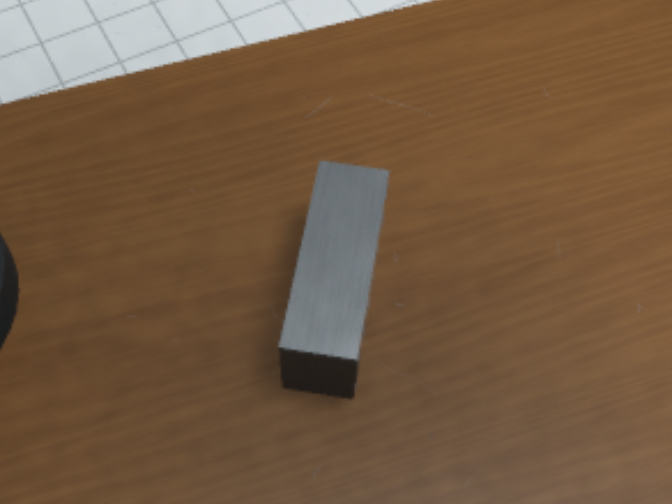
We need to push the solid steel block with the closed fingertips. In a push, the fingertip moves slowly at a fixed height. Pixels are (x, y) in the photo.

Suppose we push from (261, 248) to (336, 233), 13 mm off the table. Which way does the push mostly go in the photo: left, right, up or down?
right

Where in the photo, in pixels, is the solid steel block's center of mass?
(336, 278)

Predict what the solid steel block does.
It slides, and turns clockwise by about 20° (seen from above).
